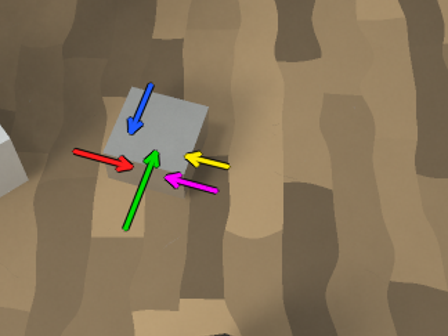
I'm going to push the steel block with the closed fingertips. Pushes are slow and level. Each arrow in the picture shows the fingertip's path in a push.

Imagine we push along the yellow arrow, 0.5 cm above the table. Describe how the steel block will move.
It slides along with almost no turn.
